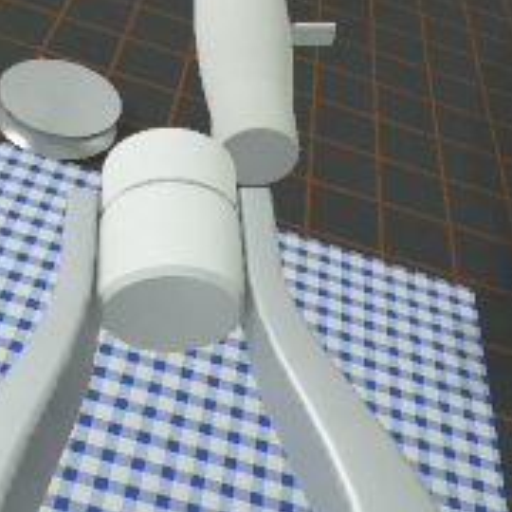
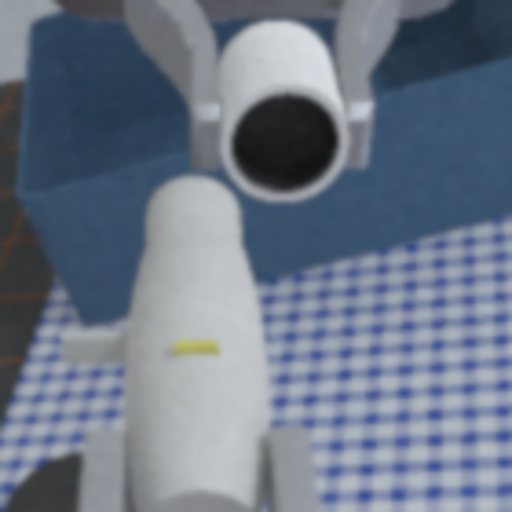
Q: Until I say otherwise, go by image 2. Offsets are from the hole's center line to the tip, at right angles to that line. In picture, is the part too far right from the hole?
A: No
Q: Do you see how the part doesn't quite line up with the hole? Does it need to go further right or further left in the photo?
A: It needs to go further right.
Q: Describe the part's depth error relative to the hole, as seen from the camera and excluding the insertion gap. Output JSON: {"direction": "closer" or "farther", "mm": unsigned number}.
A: {"direction": "farther", "mm": 5.0}
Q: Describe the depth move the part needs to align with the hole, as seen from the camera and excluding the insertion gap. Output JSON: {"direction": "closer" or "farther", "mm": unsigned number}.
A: {"direction": "closer", "mm": 5.0}
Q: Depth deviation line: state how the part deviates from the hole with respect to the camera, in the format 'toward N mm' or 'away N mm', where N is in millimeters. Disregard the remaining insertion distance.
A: away 5.0 mm
